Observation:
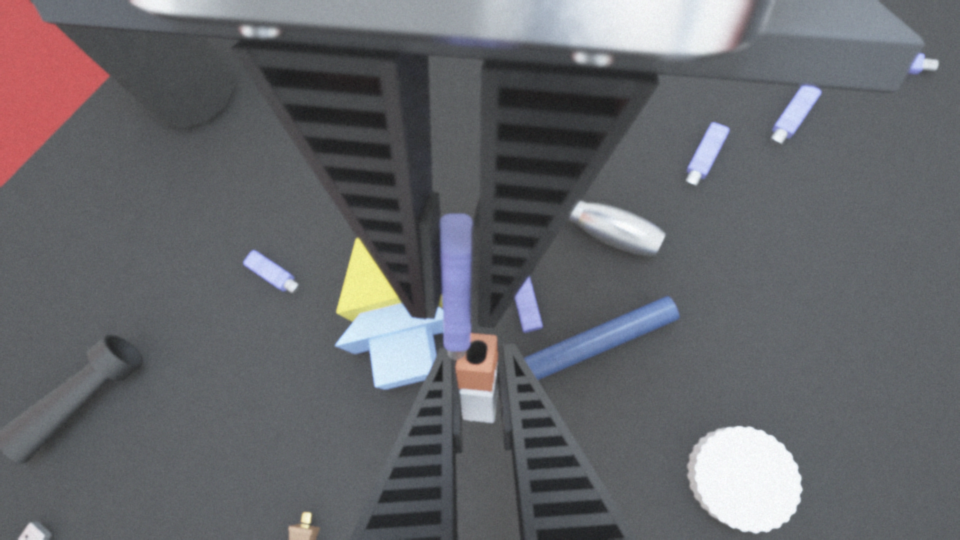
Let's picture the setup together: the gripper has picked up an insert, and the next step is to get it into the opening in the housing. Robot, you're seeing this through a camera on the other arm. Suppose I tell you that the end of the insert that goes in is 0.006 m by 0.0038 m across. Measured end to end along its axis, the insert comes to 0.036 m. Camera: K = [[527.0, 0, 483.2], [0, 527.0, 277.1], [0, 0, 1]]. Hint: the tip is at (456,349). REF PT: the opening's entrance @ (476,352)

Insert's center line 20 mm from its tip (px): (456,293)

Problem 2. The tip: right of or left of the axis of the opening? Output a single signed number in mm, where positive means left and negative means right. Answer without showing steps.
4.4
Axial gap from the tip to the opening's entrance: 0.3 mm
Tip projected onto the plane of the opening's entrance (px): (456,350)

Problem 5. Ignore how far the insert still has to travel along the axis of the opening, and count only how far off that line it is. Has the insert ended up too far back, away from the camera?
Yes

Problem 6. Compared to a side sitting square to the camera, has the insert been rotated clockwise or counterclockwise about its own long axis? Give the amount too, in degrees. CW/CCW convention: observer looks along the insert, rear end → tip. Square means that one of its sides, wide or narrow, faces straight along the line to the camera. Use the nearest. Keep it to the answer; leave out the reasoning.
3° counterclockwise
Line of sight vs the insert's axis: 33°

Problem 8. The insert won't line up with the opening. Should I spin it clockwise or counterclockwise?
Spin it 13° clockwise.

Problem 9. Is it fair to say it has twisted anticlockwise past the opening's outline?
Yes

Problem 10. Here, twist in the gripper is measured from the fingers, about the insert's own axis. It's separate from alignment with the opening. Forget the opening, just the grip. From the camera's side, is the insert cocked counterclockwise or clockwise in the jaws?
counterclockwise

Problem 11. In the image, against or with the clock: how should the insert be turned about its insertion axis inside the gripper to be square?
with the clock

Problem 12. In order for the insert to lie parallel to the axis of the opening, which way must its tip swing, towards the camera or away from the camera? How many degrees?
4° towards

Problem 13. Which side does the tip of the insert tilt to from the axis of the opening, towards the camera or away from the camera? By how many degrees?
4° away

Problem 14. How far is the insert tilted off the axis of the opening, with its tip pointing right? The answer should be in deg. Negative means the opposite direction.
-4

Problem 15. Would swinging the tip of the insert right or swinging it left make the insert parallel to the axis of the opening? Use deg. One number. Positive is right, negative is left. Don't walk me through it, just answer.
4
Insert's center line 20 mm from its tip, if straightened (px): (448,288)
